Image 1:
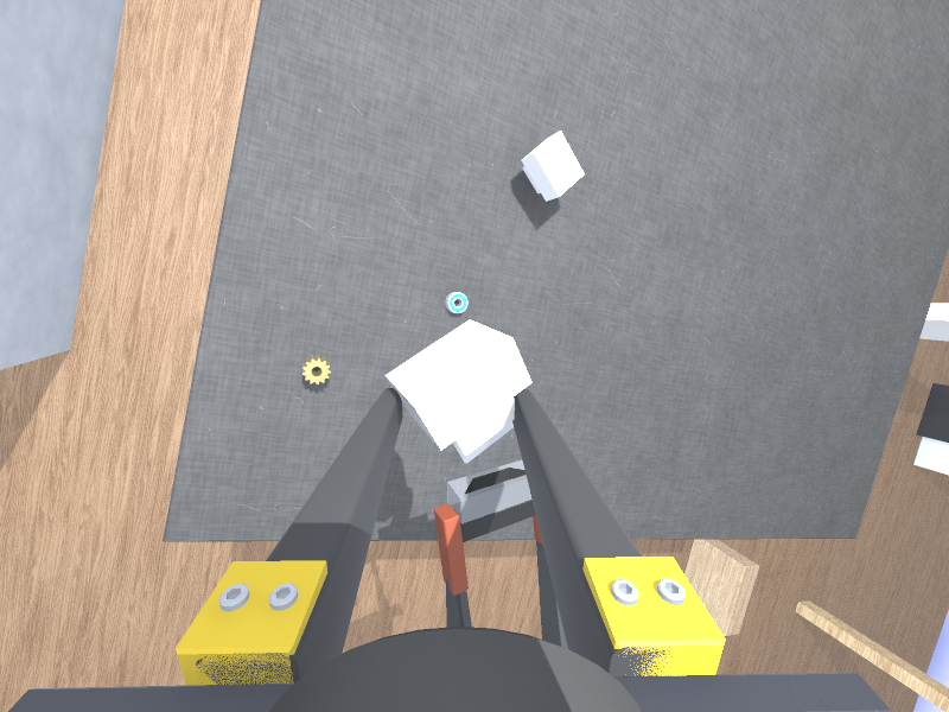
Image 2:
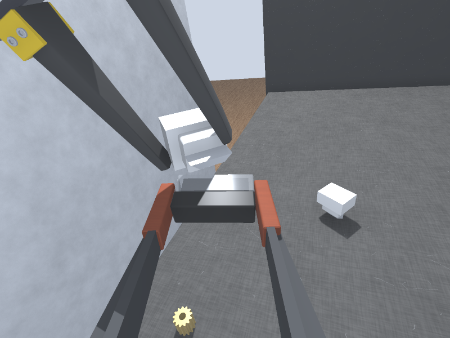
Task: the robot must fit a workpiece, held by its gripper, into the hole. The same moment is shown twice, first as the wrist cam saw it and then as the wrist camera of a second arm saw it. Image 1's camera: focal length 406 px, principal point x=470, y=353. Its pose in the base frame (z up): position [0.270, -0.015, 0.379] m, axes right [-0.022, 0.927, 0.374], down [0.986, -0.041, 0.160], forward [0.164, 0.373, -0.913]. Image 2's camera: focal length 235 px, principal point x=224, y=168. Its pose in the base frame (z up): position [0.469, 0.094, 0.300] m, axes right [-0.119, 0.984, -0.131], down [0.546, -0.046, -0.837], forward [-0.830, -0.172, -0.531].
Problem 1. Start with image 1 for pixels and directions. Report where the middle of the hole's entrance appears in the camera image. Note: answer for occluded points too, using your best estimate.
x=496, y=477

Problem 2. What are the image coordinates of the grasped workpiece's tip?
x=490, y=440

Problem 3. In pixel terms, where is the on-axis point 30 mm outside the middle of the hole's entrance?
x=498, y=419

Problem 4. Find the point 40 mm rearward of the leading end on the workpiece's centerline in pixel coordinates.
x=453, y=371

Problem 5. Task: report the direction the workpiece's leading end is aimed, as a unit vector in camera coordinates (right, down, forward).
[0.39, 0.79, 0.46]

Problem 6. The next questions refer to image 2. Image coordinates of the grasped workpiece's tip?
x=212, y=162

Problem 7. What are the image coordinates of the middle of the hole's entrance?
x=216, y=183

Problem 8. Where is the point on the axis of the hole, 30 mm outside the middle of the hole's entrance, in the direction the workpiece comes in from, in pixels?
x=219, y=153

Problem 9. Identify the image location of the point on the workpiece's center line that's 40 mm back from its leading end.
x=193, y=134

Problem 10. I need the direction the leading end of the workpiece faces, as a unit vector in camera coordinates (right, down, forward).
[0.42, 0.56, -0.71]

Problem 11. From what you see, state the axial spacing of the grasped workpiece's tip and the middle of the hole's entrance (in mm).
20.3 mm

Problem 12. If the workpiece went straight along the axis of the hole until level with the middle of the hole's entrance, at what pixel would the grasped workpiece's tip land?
x=209, y=183

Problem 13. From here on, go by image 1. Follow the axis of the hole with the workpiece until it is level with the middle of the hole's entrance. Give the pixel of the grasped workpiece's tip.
x=488, y=479

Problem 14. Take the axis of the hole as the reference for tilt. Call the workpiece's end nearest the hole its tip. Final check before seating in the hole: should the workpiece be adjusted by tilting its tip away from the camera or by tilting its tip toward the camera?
It should be adjusted by tilting its tip 14.0° toward the camera.

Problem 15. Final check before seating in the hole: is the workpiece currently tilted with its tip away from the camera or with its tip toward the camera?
It is tilted with its tip 14.0° away from the camera.

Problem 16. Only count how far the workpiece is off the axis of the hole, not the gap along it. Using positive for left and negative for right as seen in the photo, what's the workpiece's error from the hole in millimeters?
+3.5 mm

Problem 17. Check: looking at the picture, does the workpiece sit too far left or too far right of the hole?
Too far left

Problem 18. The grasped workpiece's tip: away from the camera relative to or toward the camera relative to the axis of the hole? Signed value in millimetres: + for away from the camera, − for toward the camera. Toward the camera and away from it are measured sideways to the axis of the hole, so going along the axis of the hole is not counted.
-1.8

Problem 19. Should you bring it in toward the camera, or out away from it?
Out away from it

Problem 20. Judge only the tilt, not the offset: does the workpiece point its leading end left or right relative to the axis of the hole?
right

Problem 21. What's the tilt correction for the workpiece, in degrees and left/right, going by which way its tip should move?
23.1° left
